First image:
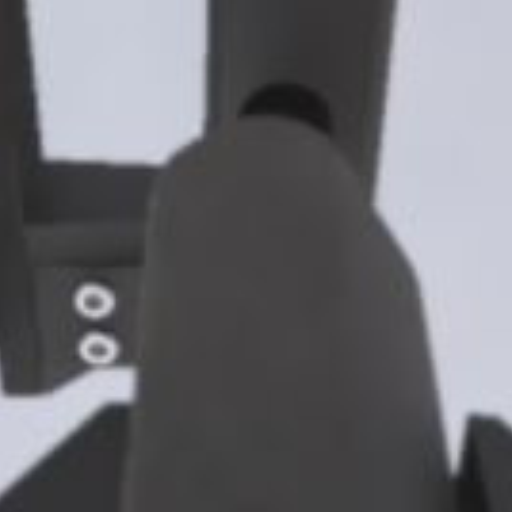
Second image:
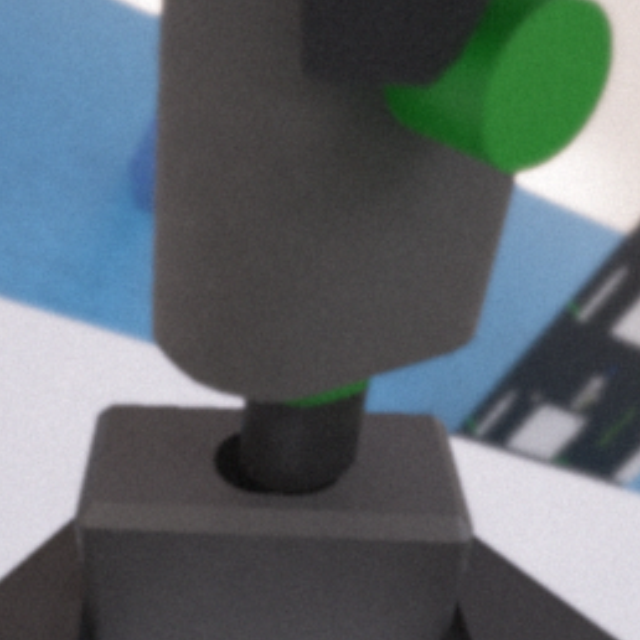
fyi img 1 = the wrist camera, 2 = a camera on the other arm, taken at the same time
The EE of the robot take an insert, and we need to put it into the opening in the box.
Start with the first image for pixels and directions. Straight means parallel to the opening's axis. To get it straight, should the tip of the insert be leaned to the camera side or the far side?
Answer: Lean it 3° to the far side.

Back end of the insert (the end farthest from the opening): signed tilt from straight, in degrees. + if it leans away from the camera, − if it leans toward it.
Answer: 3°

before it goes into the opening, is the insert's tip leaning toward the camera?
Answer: yes

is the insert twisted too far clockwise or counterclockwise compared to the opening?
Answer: counterclockwise

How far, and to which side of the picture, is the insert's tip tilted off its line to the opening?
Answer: 3° to the left

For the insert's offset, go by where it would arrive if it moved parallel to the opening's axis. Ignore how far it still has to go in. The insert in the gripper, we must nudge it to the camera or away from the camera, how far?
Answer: To the camera, 2.1 mm.

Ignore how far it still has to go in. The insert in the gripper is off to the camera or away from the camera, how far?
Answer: Away from the camera, 2.1 mm.
